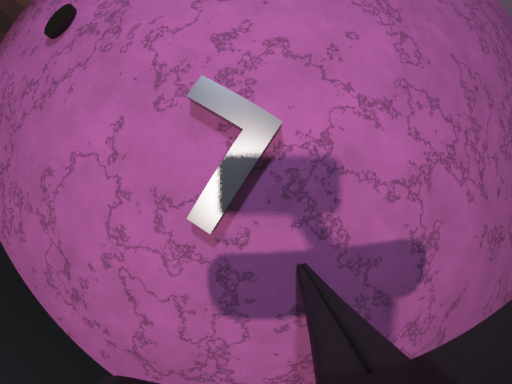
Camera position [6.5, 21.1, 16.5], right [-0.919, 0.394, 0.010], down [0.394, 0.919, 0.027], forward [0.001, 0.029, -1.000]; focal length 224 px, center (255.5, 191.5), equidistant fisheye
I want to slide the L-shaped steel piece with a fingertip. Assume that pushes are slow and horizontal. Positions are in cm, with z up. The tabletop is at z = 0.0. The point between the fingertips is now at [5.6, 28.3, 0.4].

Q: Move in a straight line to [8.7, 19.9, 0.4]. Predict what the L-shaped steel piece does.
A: It slides, and turns clockwise by about 15° (seen from above).

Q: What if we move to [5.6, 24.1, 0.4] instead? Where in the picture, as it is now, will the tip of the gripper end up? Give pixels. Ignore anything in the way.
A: [281, 219]

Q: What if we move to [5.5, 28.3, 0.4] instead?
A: [302, 267]

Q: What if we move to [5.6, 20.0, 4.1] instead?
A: [260, 163]

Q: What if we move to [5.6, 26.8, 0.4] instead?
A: [294, 252]
